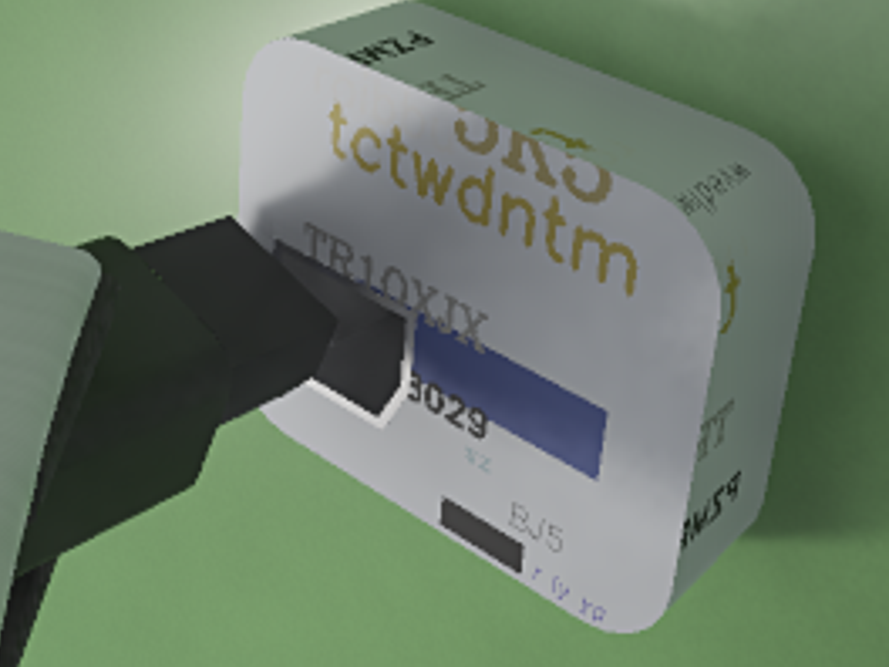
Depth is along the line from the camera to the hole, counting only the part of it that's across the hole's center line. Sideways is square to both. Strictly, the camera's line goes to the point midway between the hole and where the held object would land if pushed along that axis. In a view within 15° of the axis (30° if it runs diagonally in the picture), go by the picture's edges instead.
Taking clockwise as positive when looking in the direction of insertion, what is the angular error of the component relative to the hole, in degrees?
16°
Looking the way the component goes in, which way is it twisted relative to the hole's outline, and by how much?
Clockwise, 16°
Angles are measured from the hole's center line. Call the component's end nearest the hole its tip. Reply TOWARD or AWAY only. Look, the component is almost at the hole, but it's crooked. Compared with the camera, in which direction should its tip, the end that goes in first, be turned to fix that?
TOWARD
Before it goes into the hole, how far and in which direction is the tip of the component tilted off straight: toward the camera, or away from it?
3° away from the camera
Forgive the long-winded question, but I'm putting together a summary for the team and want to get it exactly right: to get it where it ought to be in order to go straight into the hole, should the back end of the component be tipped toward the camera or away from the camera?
Away
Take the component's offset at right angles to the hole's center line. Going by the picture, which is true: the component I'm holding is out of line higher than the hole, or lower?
higher
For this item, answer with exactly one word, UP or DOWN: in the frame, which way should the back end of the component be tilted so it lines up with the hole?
DOWN
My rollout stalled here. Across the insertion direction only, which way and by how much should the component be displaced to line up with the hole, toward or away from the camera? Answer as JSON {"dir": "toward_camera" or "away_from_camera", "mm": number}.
{"dir": "toward_camera", "mm": 4.9}
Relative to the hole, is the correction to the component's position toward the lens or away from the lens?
Toward the lens
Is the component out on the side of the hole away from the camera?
Yes
